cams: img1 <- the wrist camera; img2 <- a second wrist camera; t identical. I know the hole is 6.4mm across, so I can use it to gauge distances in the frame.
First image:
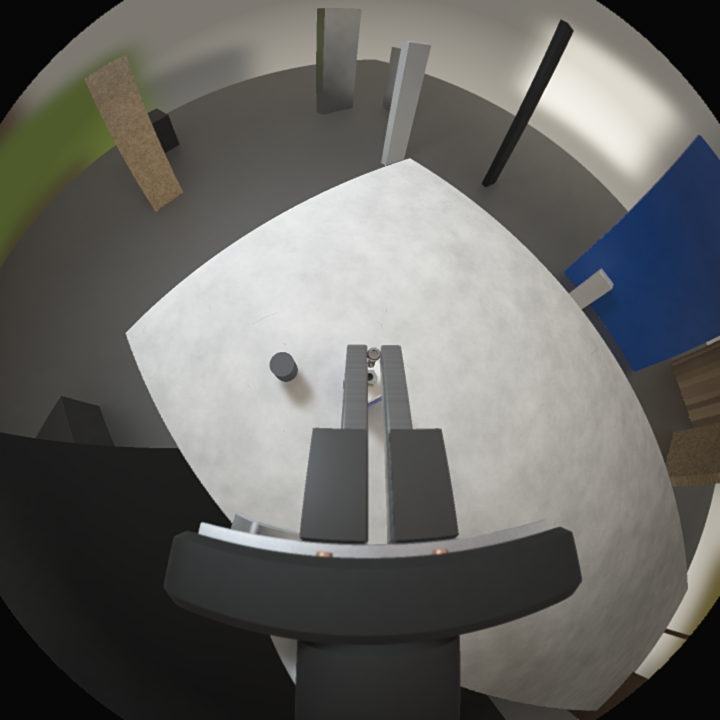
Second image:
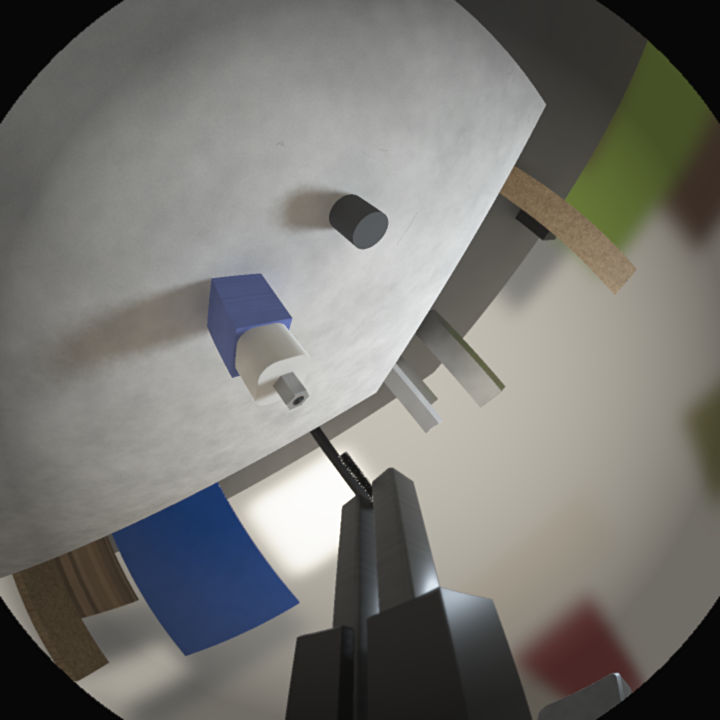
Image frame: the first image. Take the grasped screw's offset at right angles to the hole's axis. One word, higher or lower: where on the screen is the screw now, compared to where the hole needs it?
higher
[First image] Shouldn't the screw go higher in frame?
No
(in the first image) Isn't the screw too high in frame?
Yes
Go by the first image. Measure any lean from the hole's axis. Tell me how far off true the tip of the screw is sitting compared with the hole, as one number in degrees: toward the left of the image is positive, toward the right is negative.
2°
